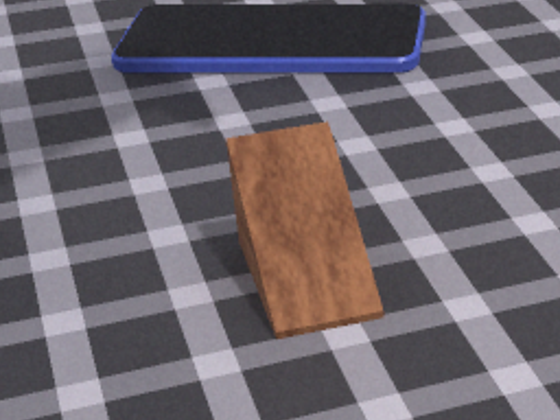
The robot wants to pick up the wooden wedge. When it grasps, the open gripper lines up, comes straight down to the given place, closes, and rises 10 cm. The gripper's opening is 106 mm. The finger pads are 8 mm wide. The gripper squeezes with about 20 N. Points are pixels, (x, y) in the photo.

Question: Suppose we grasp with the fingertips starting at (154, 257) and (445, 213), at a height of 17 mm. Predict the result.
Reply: It's held firmly, and lifts cleanly.
